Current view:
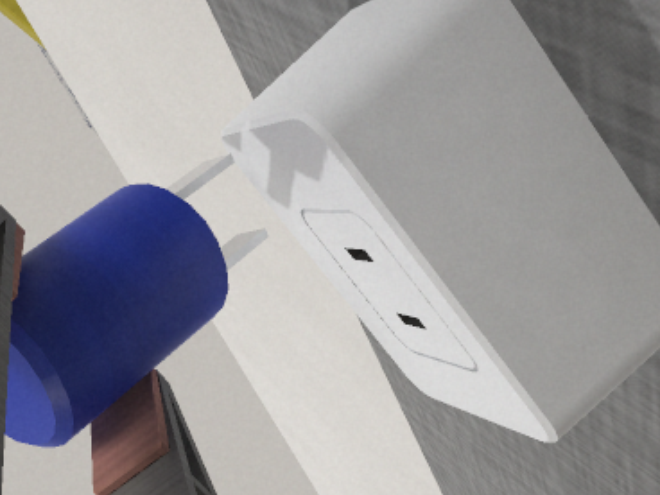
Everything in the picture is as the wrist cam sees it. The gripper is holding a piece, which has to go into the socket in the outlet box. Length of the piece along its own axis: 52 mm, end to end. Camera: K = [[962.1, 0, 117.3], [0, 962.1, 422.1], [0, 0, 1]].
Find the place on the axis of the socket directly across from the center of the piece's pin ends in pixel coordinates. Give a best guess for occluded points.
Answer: [365, 306]
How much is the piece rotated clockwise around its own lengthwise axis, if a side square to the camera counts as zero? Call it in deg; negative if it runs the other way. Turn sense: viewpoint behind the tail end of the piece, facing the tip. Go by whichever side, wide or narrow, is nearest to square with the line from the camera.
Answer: 16
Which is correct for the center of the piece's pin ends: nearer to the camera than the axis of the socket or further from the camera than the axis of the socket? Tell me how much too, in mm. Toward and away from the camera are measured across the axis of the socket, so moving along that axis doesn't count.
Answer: further, 13.3 mm
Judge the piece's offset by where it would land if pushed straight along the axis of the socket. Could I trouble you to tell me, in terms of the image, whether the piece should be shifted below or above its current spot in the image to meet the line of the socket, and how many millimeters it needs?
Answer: Below, 24.8 mm
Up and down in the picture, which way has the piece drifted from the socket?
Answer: Up
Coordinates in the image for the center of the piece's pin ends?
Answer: [237, 198]
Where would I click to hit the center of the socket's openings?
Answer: [385, 288]
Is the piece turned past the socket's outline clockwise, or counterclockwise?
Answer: clockwise
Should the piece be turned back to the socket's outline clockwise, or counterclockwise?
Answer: counterclockwise
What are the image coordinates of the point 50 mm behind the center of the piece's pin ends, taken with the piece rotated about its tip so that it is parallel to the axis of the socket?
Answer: [2, 415]
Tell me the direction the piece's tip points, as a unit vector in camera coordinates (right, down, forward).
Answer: [0.66, -0.57, 0.49]
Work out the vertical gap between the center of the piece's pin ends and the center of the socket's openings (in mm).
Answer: 3.8 mm
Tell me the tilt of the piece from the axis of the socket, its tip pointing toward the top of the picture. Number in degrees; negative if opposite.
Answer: -1
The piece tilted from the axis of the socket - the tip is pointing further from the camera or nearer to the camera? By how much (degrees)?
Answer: further, 31°
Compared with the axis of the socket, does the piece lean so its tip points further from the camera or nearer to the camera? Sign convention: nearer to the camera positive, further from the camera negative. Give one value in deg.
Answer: -31
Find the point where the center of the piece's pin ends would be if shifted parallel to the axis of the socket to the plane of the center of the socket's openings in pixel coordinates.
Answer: [255, 181]
